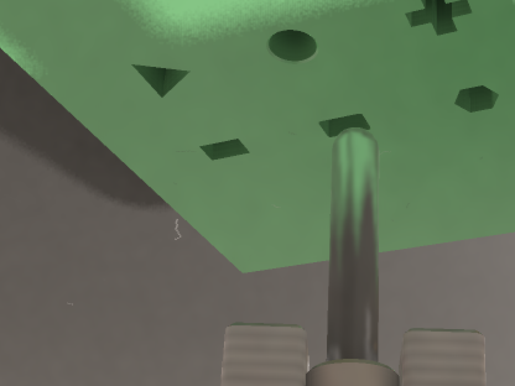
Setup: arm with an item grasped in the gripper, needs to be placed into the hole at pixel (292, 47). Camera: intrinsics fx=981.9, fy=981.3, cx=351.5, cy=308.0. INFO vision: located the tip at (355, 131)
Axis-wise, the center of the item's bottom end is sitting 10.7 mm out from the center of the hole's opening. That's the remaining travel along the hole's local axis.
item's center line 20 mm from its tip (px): (352, 326)
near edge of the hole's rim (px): (292, 31)
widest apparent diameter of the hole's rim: 48 px
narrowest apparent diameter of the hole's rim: 31 px
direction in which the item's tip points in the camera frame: [0.01, -0.92, 0.38]
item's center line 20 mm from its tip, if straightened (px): (349, 323)
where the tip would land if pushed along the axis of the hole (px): (358, 41)

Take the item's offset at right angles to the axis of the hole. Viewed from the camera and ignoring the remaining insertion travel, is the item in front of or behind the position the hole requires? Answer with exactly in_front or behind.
in_front

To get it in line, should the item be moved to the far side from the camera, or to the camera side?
To the far side from the camera, 1.5 mm.

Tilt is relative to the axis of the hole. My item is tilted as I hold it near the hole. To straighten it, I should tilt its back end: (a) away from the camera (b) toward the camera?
b

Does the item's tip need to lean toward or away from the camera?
It needs to lean away from the camera.
